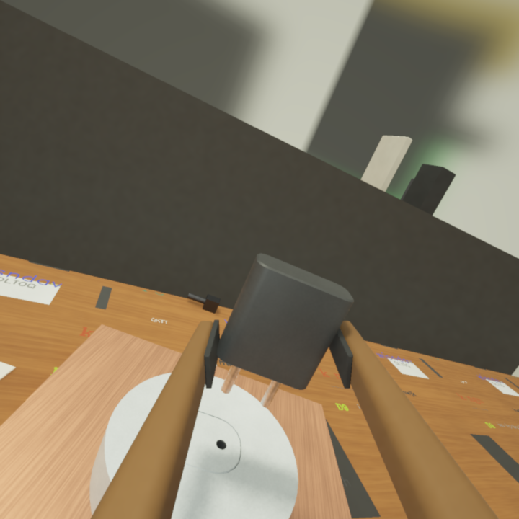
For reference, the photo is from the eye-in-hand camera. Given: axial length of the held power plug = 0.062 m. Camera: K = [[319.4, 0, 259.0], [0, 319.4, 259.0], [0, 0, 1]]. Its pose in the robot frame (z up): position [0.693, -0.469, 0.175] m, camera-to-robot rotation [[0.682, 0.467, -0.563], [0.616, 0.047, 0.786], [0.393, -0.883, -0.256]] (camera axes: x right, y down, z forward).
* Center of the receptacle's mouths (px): (203, 438)
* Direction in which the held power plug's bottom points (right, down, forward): [-0.39, 0.88, 0.25]
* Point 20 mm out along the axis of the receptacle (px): (217, 407)
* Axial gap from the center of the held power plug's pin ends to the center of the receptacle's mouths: 36.6 mm
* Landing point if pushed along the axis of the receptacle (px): (215, 457)
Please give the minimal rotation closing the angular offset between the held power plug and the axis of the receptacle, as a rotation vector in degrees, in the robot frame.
[0, 0, 0]
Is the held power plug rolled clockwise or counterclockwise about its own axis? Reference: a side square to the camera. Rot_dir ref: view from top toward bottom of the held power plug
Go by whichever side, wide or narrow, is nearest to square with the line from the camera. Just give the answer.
Counterclockwise
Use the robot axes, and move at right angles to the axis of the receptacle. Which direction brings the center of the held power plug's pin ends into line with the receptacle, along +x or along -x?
-x
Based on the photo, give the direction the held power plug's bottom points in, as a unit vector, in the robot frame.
[0.00, 0.00, -1.00]
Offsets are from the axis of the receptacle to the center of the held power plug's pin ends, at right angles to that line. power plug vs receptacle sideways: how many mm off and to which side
9.2 mm, right
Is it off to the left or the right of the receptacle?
right
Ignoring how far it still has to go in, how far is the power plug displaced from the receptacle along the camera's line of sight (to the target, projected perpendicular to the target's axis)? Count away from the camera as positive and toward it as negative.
-6.3 mm
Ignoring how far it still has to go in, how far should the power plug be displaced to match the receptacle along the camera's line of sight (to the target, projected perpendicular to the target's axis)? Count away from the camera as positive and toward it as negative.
+6.3 mm
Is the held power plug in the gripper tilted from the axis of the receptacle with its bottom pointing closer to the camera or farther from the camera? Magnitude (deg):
0°
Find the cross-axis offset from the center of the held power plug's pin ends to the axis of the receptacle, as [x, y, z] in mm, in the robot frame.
[-11.1, 1.0, 0.0]
